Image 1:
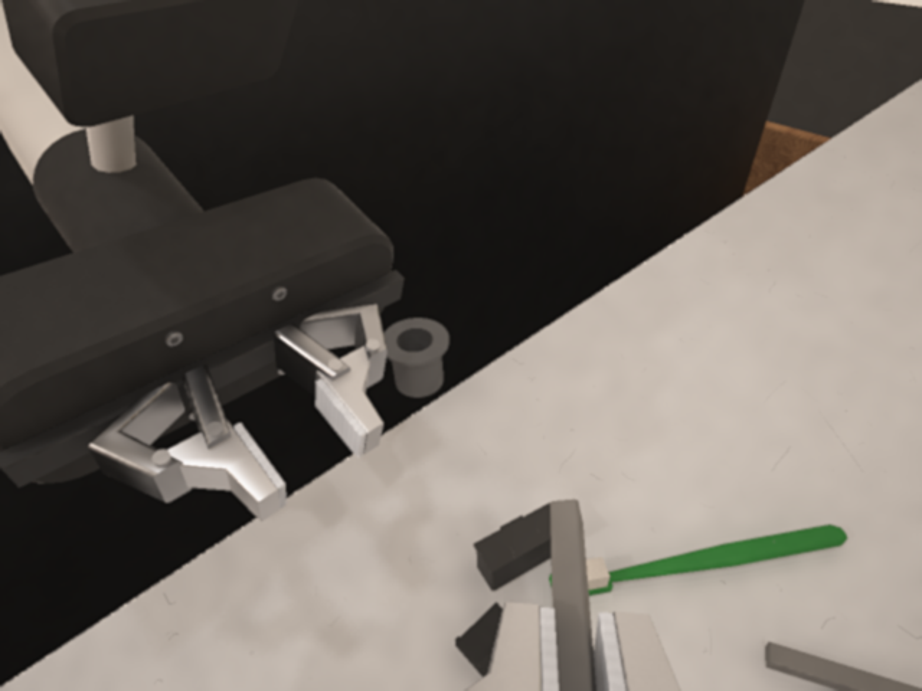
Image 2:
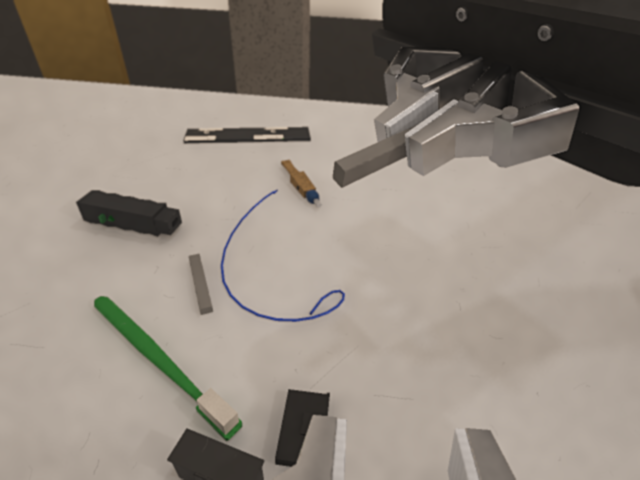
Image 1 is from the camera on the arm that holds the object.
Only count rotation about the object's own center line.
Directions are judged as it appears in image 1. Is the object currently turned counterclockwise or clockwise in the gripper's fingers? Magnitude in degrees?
14 degrees counterclockwise

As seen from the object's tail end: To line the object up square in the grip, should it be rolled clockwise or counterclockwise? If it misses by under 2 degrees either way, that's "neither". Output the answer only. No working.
clockwise
